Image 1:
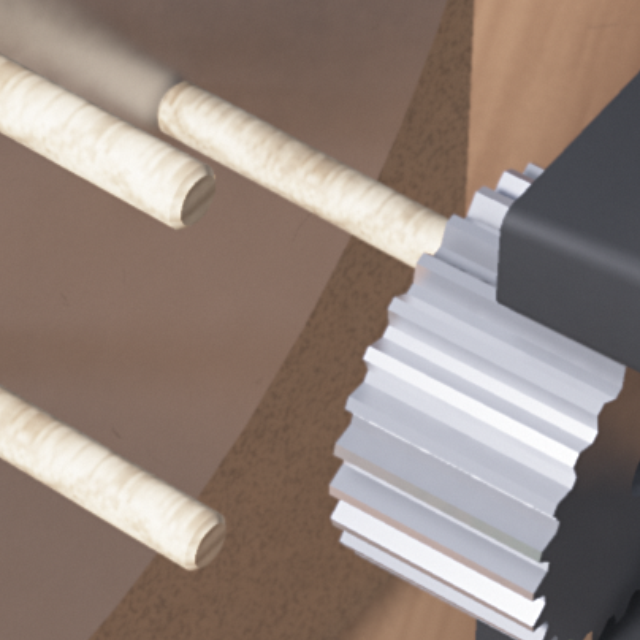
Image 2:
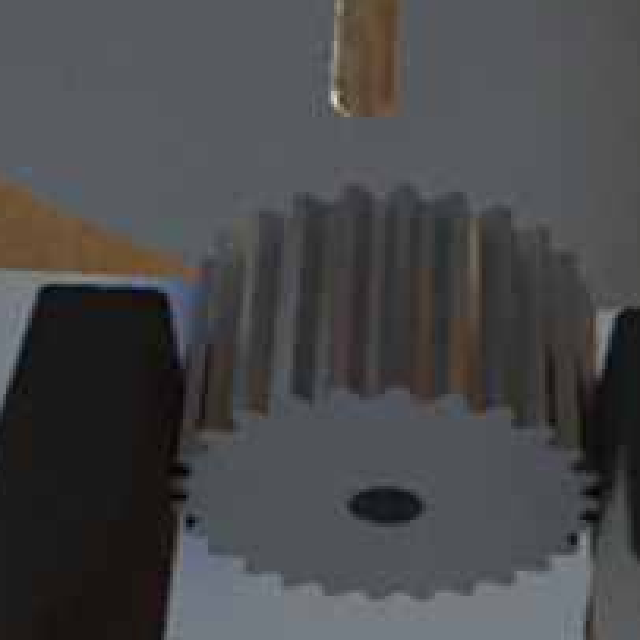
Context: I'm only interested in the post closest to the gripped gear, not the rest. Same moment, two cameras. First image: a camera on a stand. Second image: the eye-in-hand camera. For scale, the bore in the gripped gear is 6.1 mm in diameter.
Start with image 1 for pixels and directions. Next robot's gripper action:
Shift the gripped gear 1.4 mm toward the top of the picture and 3.8 mm to the near side. Then slide it straight on.
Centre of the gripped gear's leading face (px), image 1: x=453, y=360
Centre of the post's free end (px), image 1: x=198, y=200
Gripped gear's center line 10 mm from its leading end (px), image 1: x=560, y=415
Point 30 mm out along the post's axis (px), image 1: x=500, y=366
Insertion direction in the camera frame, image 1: [-0.82, -0.44, 0.37]
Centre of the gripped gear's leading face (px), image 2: x=393, y=316
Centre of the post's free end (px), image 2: x=361, y=101
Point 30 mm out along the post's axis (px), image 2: x=344, y=375
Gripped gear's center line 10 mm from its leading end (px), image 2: x=389, y=415
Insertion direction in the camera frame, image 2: [0.02, -0.87, 0.50]
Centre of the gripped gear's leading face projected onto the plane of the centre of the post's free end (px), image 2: x=403, y=94
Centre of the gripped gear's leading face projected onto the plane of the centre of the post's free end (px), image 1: x=209, y=226

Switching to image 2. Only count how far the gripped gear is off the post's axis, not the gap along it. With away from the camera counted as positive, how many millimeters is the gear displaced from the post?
-1.4 mm

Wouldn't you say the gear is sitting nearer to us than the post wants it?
Yes

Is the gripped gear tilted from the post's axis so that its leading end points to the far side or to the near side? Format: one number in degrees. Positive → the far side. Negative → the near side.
2
